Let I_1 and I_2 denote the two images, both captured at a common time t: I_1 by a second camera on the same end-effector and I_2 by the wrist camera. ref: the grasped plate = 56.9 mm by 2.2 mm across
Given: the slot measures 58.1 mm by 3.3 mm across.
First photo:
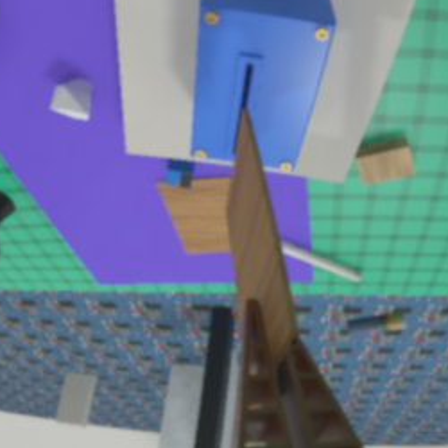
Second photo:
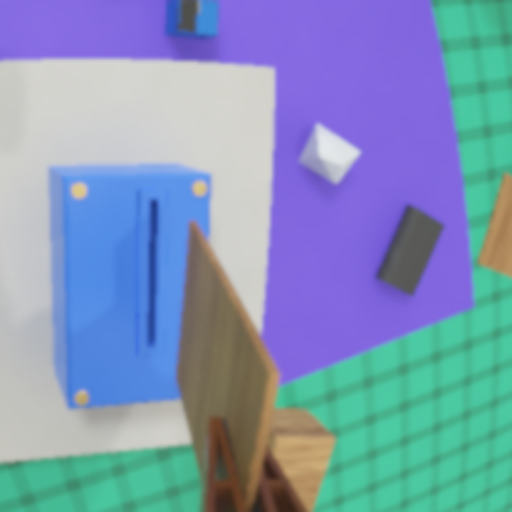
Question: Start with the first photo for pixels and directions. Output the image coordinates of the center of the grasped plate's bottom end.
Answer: x=235, y=163
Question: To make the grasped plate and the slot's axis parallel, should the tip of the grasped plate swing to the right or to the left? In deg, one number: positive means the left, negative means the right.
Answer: -10
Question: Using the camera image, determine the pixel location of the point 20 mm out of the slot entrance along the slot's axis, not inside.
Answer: x=240, y=141
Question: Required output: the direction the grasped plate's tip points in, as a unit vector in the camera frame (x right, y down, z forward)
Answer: [0.01, -0.81, 0.58]
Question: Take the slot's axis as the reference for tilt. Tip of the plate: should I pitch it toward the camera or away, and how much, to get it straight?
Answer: Toward, 6°
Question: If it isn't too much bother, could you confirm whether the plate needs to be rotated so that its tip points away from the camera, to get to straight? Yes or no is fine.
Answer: No
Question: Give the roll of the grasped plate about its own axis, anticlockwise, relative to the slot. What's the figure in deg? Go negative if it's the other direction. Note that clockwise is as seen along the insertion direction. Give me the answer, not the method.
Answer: -1
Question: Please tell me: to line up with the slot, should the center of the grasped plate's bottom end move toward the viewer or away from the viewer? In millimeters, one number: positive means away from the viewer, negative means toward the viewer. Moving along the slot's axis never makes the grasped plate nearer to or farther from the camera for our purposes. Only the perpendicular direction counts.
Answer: 1
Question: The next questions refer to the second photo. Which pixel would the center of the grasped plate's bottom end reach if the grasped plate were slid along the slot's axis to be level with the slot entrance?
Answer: x=156, y=276
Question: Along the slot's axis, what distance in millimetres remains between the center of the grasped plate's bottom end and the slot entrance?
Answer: 34 mm
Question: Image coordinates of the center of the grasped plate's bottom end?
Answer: x=185, y=301
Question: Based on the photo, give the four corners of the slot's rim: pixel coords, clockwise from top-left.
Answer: x=149, y=198, x=158, y=198, x=155, y=346, x=146, y=347
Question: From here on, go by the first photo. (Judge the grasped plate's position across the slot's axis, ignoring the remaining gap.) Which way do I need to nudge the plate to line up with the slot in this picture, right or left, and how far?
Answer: Right, 1 mm
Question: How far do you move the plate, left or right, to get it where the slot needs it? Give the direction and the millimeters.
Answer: 1 mm right
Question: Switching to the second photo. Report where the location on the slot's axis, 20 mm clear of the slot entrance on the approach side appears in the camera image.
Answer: x=168, y=289
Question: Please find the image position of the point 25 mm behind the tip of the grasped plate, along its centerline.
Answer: x=197, y=335
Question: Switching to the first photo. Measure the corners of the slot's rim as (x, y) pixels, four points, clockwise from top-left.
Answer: x=246, y=63, x=254, y=64, x=238, y=155, x=232, y=154
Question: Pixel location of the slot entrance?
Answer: x=242, y=113
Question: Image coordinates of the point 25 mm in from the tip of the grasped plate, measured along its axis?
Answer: x=243, y=204
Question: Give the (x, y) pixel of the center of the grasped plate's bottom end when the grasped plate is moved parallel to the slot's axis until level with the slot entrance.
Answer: x=239, y=112
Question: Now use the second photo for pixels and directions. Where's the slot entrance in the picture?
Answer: x=152, y=275
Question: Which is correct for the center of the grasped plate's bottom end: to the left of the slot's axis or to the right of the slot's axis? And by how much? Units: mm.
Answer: 2 mm right
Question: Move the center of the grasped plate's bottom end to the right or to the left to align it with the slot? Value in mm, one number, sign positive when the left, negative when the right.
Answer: 2
